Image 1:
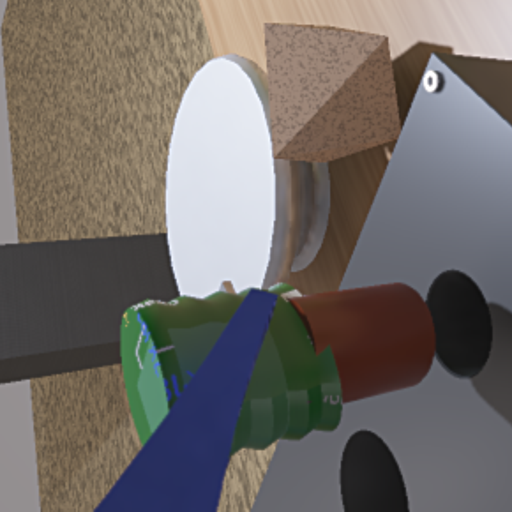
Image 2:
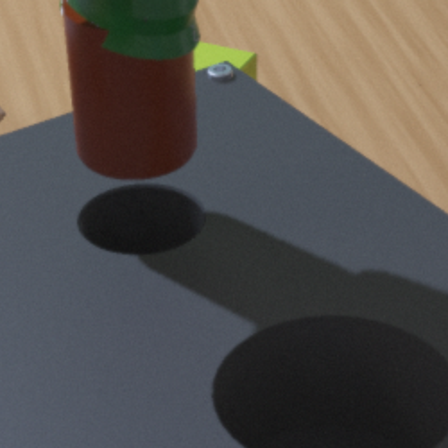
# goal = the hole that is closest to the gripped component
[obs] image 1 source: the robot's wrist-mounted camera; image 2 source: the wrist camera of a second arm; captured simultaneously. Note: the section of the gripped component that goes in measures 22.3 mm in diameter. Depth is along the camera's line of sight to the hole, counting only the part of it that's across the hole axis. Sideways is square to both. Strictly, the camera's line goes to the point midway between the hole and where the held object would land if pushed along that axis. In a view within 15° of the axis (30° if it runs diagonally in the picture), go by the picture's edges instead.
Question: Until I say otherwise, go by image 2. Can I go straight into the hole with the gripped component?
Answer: Yes. It's lined up and straight, so guide it straight in.
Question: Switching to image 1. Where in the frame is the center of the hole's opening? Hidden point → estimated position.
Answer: (456, 323)
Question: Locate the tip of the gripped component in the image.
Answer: (405, 333)
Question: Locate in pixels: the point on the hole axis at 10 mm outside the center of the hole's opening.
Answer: (422, 329)
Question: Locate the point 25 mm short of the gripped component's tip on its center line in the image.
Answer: (305, 352)
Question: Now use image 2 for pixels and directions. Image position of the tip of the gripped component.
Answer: (137, 149)
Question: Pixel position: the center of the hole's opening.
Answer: (141, 218)
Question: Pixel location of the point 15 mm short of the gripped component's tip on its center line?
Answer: (132, 75)
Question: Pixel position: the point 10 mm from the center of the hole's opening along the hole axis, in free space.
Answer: (138, 172)
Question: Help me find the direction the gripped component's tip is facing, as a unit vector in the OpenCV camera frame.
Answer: [0.04, 0.74, 0.67]
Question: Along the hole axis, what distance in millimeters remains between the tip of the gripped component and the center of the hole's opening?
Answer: 14.8 mm
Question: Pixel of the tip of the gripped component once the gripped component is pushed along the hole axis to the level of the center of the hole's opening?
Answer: (141, 218)
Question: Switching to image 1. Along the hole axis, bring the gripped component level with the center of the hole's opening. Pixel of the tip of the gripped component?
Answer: (456, 323)
